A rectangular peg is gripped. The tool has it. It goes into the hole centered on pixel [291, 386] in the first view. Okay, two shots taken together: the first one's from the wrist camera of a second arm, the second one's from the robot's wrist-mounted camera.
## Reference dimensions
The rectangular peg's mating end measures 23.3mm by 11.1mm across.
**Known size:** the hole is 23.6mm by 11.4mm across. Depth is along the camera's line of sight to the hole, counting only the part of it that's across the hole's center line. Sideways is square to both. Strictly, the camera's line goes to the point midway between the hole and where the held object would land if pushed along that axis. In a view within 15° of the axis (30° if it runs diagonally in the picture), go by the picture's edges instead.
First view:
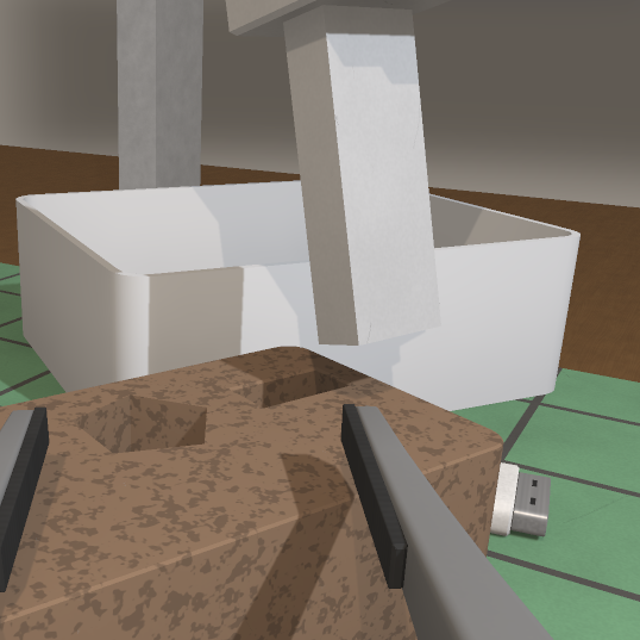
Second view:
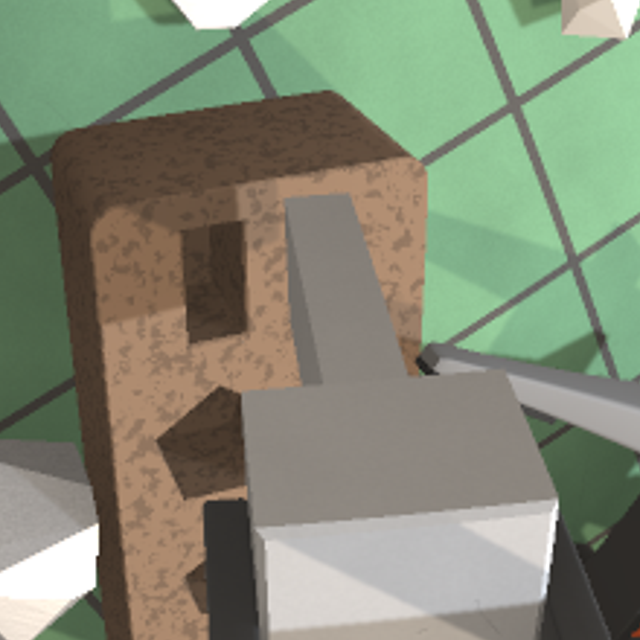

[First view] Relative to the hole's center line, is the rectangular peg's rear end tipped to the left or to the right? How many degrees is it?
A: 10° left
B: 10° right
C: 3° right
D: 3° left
A
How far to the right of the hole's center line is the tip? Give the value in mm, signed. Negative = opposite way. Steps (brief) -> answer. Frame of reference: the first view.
Tip at [380, 335], hole at [291, 386]
Gap along the axis ≈ 14.0 mm
Pushed straight in, it lands at [374, 399]
Its miss has a component of 83.7 px to the right
Scale that way ≈ 4.83 px/mm
Offset = 83.7 / 4.83 = 17.3 mm
Final answer: 17.3
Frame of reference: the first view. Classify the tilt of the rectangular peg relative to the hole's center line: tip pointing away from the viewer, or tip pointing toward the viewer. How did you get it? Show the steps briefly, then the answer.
If it were straight, the rectangular peg would be seen about 72° from end-on
It's seen about 83° from end-on
Its rear end leans 83 - 72 = 11° away from the viewer, so its tip points toward the viewer
Final answer: Toward
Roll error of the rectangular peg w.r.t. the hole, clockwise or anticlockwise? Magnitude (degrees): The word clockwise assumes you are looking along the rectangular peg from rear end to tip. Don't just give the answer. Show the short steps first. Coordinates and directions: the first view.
Across its tip, its midline runs from [360, 334] to [401, 335]
Matched to the hole, that would run from [361, 334] to [401, 335]
So it's rolled about 2° anticlockwise
Final answer: Anticlockwise, 2°
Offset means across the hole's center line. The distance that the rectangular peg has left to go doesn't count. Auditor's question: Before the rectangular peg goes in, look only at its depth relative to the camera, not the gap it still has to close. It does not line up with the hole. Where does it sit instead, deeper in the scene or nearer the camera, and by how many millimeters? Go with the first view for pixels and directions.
Nearer the camera, 3.8 mm
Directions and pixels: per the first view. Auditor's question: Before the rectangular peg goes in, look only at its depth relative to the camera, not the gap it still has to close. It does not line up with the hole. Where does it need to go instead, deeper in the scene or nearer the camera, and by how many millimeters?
Deeper in the scene, 3.8 mm
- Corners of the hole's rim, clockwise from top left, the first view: [231, 388], [316, 368], [351, 384], [264, 406]
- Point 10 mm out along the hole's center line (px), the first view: [294, 342]
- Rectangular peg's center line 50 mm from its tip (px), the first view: [354, 79]
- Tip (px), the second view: [318, 256]
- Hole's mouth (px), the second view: [215, 285]
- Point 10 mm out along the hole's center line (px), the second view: [232, 311]
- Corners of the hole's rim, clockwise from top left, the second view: [181, 232], [243, 221], [246, 334], [188, 346]
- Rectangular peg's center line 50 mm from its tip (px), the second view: [359, 426]
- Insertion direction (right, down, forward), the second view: [-0.25, -0.44, 0.86]
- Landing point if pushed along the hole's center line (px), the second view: [290, 222]
